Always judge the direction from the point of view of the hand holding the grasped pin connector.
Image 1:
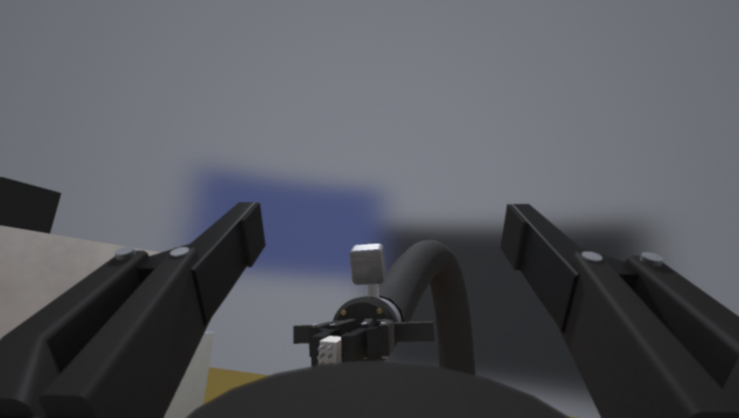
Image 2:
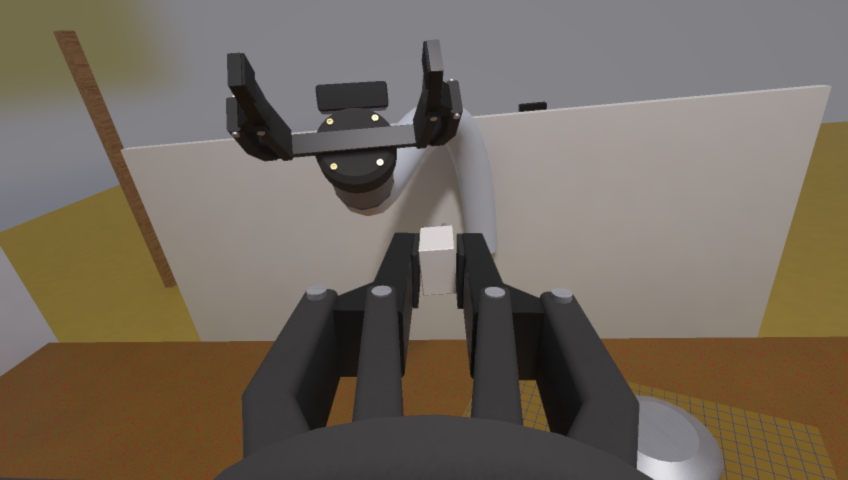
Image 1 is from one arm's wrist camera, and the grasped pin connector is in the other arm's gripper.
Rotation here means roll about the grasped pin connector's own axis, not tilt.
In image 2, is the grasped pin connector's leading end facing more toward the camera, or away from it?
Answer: away
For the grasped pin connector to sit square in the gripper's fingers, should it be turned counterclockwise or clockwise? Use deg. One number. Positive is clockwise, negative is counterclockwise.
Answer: 5
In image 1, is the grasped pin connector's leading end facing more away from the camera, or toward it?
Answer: toward
